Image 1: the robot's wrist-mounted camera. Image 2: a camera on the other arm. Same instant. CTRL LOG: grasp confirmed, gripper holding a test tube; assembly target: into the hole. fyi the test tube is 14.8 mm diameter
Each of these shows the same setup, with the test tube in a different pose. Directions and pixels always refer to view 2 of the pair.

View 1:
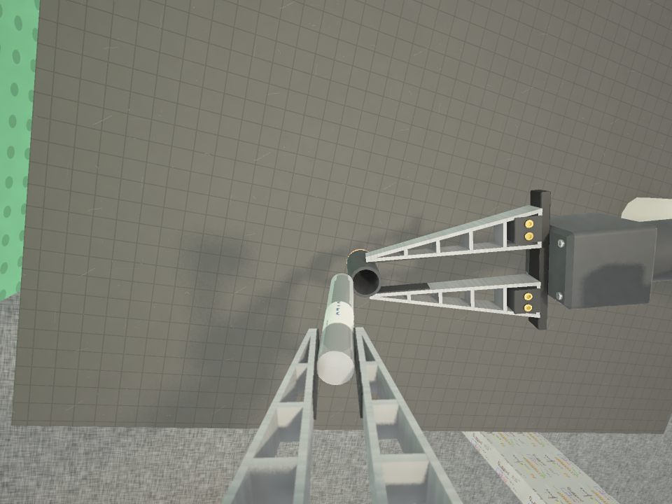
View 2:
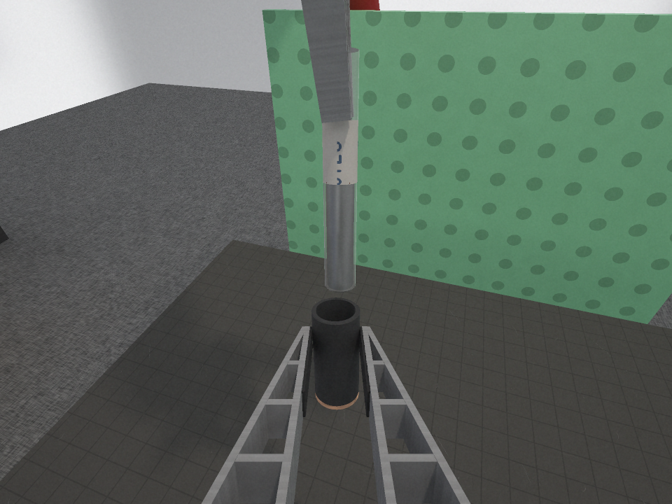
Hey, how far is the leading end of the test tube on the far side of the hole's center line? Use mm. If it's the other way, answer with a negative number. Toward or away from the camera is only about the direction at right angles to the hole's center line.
16

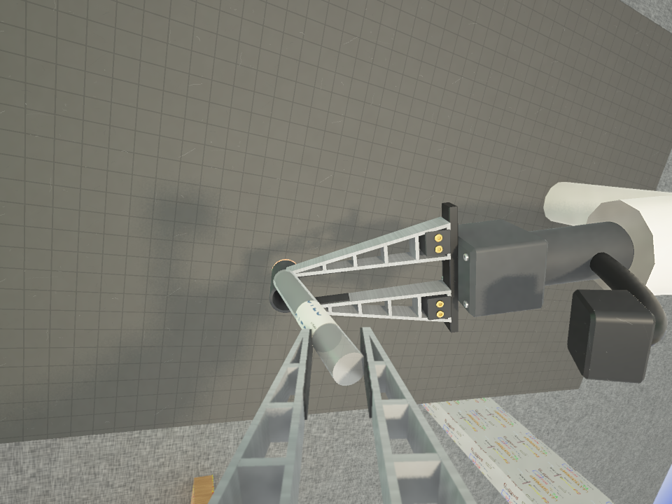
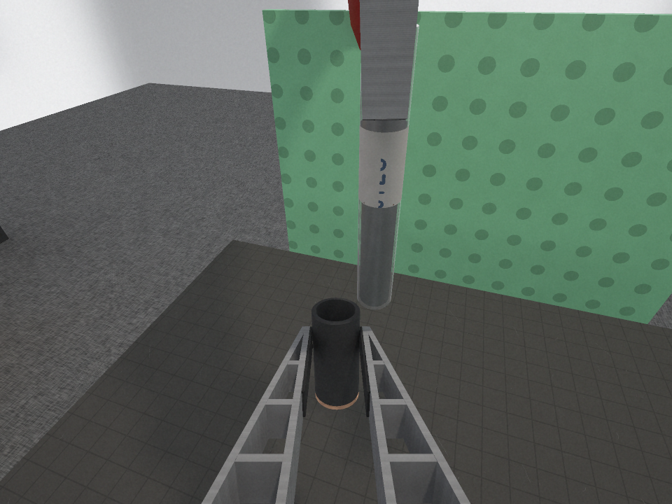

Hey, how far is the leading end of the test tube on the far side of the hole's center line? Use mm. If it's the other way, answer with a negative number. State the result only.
-1

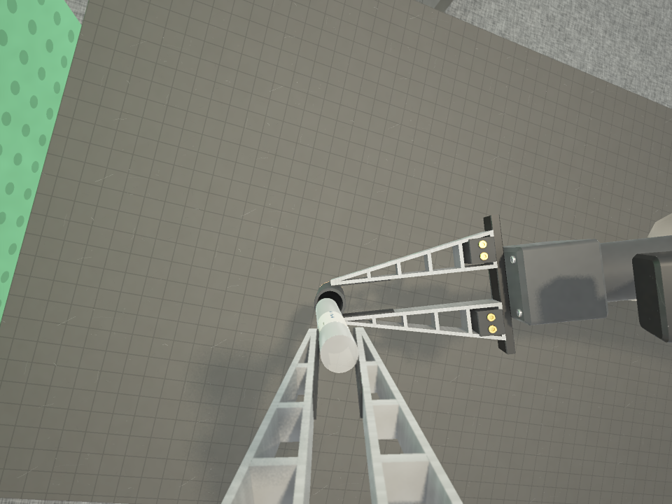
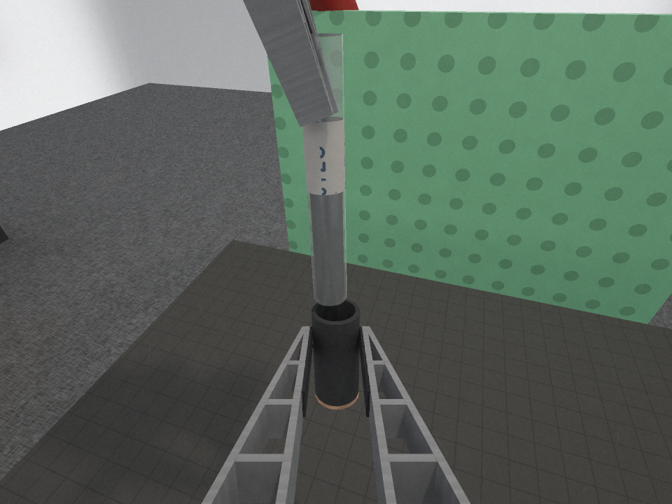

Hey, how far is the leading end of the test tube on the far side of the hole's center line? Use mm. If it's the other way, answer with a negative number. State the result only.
2

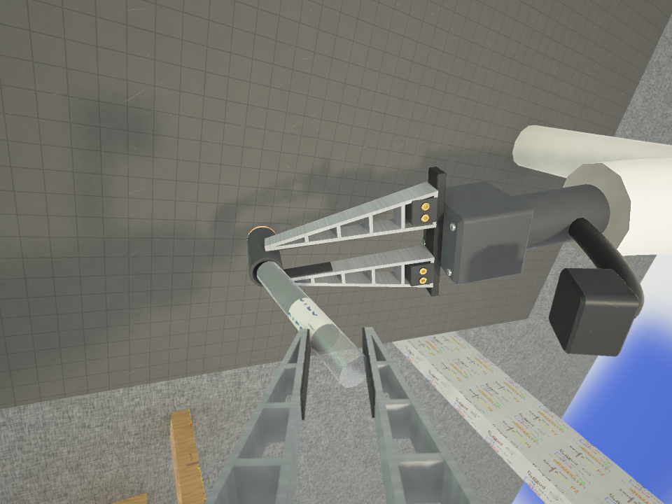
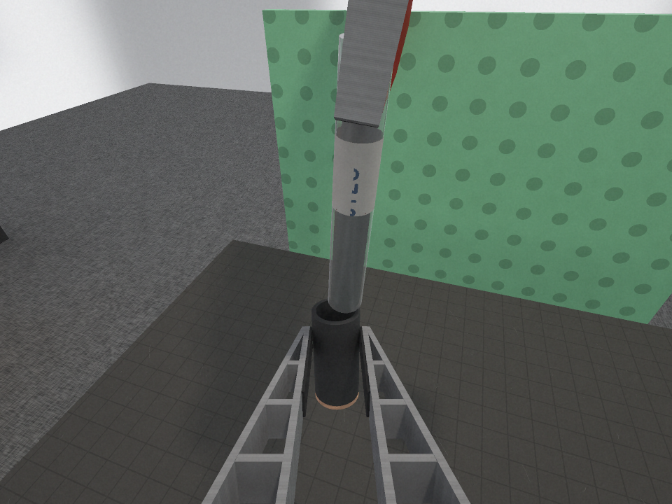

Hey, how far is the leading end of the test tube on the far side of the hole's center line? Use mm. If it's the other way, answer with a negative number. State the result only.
-1
